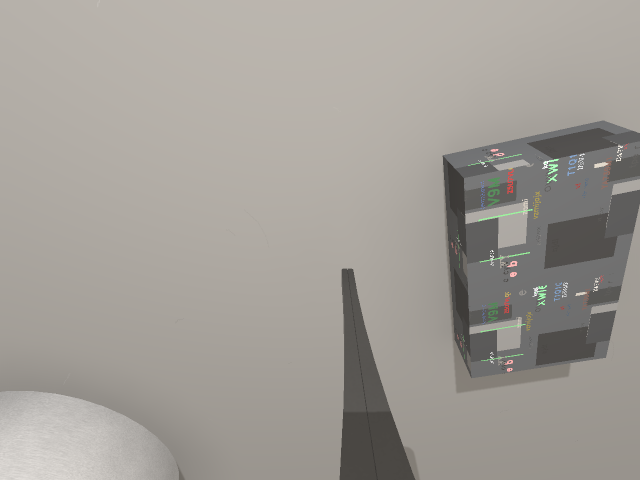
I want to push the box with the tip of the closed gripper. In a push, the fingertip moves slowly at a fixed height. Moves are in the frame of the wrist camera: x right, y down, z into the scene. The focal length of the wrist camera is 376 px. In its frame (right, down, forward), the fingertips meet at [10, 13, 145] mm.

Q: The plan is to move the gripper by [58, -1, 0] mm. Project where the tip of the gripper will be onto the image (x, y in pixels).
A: [498, 271]

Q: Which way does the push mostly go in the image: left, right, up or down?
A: right

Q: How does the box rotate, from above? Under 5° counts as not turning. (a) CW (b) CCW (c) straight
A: c

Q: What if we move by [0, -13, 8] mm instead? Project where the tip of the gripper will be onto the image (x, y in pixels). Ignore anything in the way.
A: [345, 240]

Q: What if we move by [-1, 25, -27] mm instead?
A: [349, 361]
